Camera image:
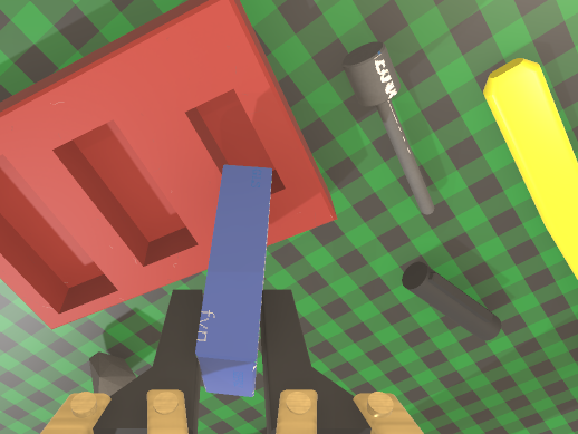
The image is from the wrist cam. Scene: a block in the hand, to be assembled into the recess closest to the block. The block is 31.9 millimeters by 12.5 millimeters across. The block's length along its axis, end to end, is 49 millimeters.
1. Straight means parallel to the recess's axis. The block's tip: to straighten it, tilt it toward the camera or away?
Away, by 23°.
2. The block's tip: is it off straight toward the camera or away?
Toward, by 23°.
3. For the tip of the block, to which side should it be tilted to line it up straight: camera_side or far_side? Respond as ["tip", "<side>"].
["tip", "far_side"]
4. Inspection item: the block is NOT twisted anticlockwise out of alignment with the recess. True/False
True
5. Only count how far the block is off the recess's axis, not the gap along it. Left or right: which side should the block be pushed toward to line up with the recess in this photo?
left
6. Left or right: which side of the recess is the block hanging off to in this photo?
right
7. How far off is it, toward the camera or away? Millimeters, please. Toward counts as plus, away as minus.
-11.5 mm
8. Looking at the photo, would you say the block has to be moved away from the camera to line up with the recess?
No
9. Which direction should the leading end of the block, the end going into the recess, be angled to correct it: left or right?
left
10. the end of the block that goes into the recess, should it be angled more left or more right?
left
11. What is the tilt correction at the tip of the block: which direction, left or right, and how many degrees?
Left, 7°
